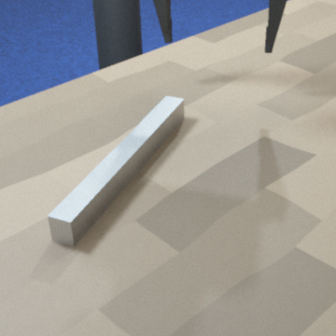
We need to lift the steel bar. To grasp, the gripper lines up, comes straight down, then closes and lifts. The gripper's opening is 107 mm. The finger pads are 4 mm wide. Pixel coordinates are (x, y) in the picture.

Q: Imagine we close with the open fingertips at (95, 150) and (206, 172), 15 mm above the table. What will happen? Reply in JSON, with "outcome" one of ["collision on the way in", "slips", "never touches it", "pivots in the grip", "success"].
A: {"outcome": "success"}
